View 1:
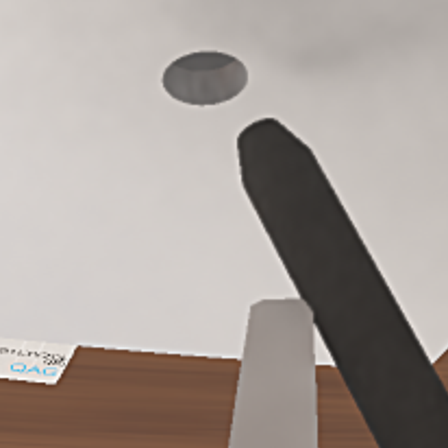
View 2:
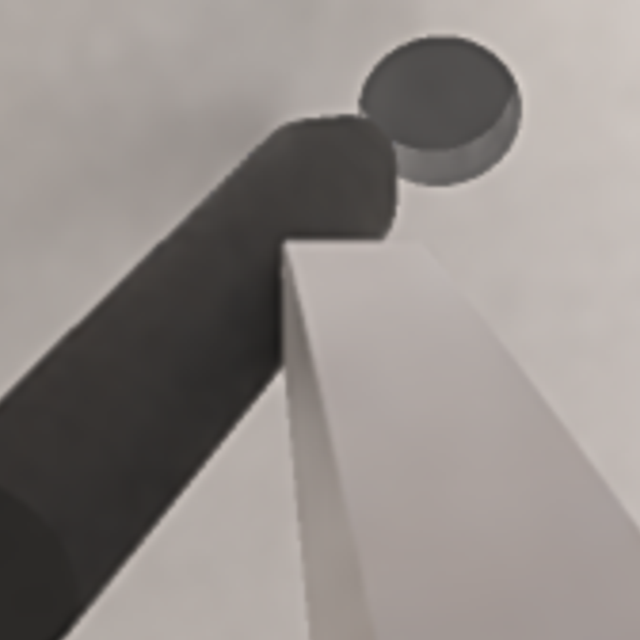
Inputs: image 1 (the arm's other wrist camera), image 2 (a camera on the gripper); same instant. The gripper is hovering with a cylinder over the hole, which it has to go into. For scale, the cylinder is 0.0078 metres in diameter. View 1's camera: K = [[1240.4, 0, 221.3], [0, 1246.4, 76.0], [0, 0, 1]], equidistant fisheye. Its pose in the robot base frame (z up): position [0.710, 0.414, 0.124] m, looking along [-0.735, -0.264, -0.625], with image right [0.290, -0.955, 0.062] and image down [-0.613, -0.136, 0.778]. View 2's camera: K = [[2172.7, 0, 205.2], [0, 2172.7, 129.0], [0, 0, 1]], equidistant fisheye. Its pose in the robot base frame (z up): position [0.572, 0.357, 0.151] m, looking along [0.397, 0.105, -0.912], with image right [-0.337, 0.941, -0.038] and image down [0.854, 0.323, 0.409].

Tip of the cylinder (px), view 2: (352, 158)
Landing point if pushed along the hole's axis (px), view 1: (252, 78)
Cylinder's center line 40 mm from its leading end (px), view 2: (1, 546)
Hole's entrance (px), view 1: (205, 79)
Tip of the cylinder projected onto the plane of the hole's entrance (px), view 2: (349, 103)
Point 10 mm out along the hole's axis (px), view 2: (451, 191)
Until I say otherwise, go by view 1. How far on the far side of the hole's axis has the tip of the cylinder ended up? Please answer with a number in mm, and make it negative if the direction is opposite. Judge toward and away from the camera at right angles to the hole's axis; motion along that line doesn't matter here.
0.5
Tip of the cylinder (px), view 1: (258, 133)
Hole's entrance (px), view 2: (439, 112)
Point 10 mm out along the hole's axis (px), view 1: (210, 157)
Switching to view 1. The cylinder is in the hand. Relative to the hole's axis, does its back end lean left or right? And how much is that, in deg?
Right, 20°
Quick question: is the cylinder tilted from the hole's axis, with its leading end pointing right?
No
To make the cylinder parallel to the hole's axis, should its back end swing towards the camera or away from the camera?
Towards
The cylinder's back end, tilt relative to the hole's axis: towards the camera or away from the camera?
Away
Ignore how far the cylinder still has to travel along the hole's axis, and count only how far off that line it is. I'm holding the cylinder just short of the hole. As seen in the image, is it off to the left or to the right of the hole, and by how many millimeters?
To the right, 5.0 mm
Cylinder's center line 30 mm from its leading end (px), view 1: (394, 384)
